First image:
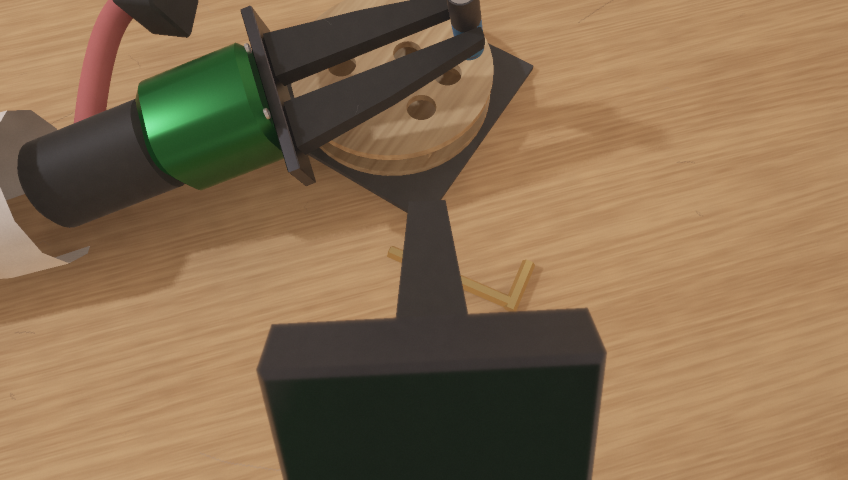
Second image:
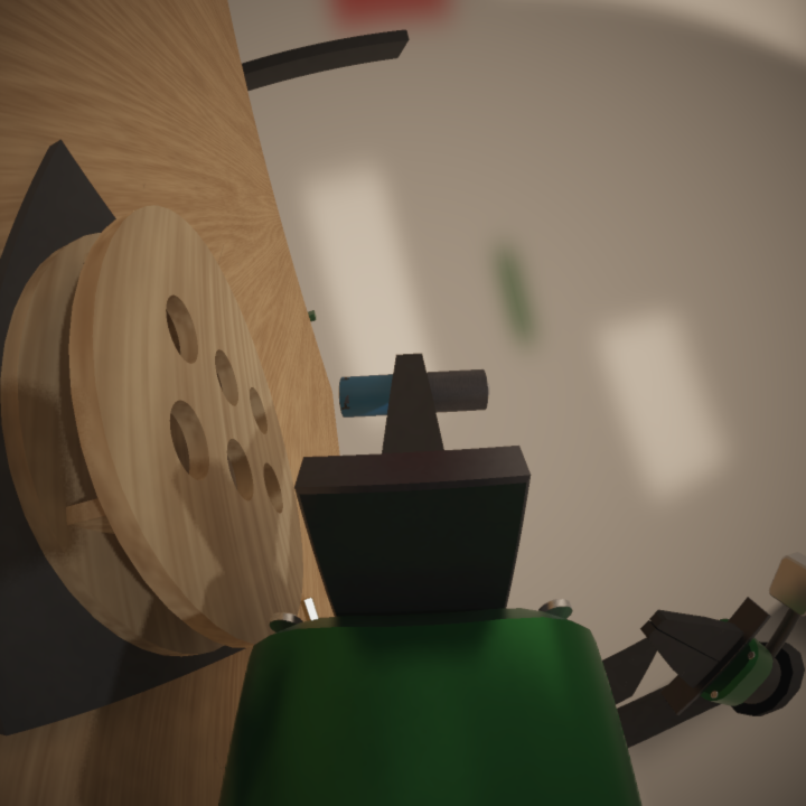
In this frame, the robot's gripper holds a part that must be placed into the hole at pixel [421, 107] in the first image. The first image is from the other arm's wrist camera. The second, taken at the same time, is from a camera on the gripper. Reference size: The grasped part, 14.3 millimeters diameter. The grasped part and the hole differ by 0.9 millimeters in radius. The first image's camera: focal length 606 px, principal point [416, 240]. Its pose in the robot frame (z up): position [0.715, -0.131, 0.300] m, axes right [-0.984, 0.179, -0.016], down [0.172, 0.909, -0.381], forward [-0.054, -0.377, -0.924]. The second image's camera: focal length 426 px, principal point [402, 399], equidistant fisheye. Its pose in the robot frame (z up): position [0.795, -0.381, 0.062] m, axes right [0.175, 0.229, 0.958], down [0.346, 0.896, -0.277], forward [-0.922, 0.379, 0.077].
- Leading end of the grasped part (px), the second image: [342, 397]
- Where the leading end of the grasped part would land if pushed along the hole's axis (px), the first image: [467, 81]

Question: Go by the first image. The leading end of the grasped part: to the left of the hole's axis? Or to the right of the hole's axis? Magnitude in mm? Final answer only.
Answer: 24.1 mm right

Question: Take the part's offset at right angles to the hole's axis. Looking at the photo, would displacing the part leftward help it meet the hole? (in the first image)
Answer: Yes
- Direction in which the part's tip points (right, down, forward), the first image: [0.16, 0.18, 0.97]

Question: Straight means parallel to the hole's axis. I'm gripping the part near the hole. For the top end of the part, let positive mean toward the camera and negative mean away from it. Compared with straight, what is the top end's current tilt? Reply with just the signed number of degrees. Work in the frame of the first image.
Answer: 12

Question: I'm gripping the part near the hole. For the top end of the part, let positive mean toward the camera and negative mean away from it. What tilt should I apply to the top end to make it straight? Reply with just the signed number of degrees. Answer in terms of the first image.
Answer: -12
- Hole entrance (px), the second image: [273, 487]
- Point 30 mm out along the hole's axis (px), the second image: [366, 461]
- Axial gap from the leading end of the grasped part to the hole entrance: 27.1 mm
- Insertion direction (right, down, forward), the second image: [-0.96, 0.28, -0.08]

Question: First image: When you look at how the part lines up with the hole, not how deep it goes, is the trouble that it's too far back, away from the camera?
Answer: Yes

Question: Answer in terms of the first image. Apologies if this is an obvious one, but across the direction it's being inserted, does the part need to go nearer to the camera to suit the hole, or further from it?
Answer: nearer
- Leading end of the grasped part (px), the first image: [470, 47]
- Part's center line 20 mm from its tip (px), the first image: [467, 26]
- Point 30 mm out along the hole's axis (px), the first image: [420, 71]
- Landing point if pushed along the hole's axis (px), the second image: [269, 418]
